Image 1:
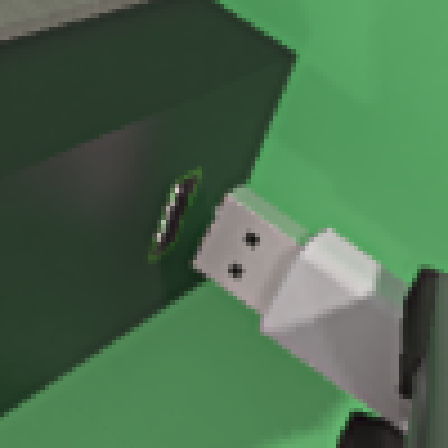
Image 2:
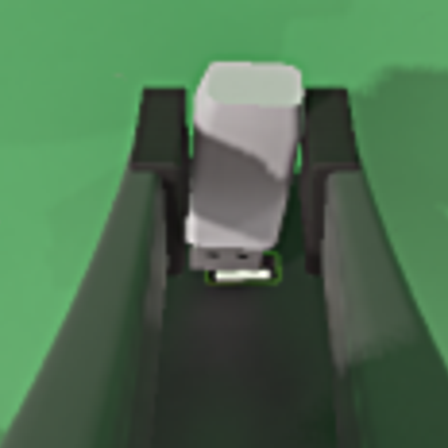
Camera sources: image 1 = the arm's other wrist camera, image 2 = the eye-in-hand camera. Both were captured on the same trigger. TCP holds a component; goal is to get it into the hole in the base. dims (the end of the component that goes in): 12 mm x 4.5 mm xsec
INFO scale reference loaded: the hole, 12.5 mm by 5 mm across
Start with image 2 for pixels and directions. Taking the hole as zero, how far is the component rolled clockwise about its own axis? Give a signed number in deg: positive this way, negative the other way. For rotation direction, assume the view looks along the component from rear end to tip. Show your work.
Across its tip, its midline runs from (191, 258) to (258, 261)
Matched to the hole, that would run from (191, 259) to (258, 259)
So it's rolled about 3° clockwise
Answer: 3
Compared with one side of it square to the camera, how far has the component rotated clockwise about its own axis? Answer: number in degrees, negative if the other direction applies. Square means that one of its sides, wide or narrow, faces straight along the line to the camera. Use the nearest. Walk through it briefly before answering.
Across its tip, its midline runs from (191, 258) to (258, 261)
Square to the camera, that would run from (192, 254) to (258, 265)
So it's rolled about 8° counterclockwise
Answer: -8
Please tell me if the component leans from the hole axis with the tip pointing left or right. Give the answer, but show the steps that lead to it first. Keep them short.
Tip at (225, 259)
50 mm back along its center line: (253, 89)
If it were straight, that would be at (234, 96)
The difference has a component of 18.2 px right
At about 7.29 px/mm, that's 18.2 / 7.29 = 2.5 mm
Its rear end leans asin(2.5 / 50) = 3° that way, so its tip points left
Answer: Left
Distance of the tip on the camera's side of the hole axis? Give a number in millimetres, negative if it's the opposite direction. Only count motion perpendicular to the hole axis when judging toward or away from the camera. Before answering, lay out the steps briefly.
Image 2: tip at (225, 259), hole at (242, 268)
Image 1: tip at (216, 224), hole at (174, 216)
Let g be the gap along the axis, d the offset away from image 2's camera, and s the offset to the right in image 2
s ≈ -3.4 mm
In image 2 it looks 1.2 mm out along the axis: 0.44 g + 0.9 d + 0.02 s = 1.2
In image 1 it looks 5.0 mm out along the axis: 0.94 g + 0.3 d + 0.17 s = 5.0
Solving: g = 6.5 mm, d = -1.8 mm
Answer: 1.8
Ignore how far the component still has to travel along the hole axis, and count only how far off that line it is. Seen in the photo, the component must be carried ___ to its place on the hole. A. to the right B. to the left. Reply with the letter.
A
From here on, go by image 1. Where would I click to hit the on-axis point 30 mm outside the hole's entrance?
(360, 339)
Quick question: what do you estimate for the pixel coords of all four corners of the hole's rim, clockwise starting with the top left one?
(176, 183), (198, 172), (171, 246), (150, 258)
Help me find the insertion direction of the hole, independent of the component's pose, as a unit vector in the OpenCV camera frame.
[-0.83, -0.55, 0.09]
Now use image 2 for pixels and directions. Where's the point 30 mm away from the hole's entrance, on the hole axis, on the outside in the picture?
(250, 185)
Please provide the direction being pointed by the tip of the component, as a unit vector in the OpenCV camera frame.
[-0.10, 0.58, 0.81]
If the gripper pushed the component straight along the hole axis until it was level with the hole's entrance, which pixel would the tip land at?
(224, 275)
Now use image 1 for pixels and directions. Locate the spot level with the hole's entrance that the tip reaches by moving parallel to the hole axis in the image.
(176, 197)
